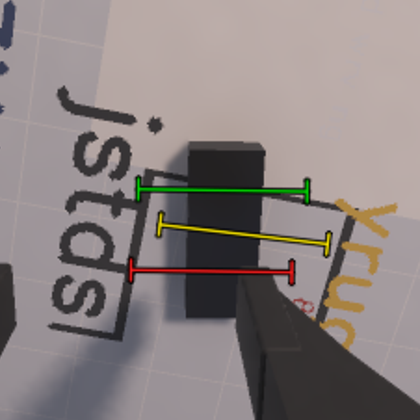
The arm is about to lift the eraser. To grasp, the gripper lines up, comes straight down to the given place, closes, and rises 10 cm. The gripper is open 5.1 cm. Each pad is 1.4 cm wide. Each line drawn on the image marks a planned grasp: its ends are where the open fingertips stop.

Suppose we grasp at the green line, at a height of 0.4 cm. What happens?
It's held firmly, and lifts cleanly.
